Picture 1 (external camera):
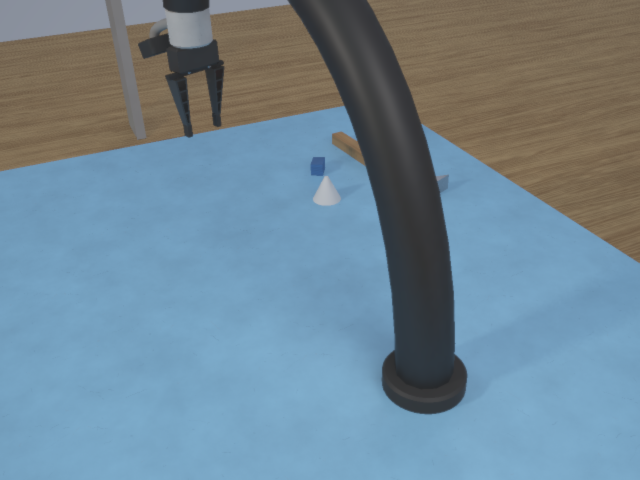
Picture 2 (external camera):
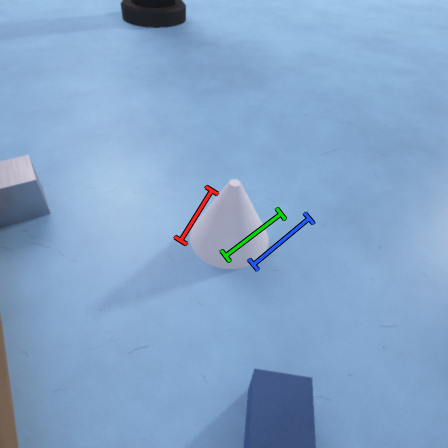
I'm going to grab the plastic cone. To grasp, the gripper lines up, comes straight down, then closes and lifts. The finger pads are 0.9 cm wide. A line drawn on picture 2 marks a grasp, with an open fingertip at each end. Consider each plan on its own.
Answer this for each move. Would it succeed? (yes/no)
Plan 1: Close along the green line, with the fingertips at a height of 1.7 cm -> no
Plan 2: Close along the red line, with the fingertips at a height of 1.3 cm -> no
